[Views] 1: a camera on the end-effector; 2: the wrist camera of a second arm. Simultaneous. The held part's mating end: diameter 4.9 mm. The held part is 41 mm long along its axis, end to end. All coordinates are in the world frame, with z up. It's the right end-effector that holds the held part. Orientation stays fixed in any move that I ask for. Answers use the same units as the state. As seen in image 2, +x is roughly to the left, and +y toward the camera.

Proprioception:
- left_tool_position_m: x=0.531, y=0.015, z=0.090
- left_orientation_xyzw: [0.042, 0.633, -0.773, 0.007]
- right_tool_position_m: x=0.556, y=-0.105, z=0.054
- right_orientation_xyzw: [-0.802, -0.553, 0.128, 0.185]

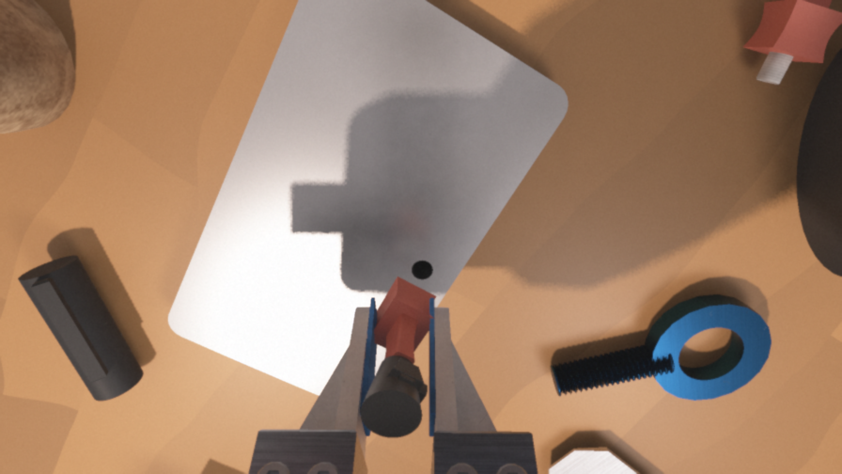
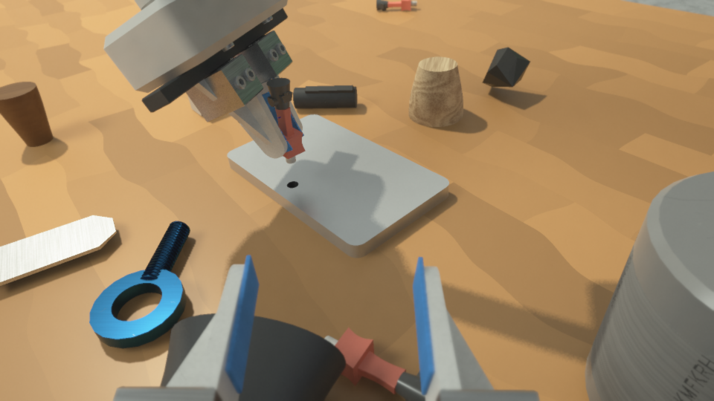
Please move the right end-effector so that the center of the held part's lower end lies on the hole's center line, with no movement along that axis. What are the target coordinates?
x=0.557, y=-0.101, z=0.054
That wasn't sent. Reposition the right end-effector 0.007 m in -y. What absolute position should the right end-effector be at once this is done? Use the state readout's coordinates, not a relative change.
x=0.556, y=-0.112, z=0.054
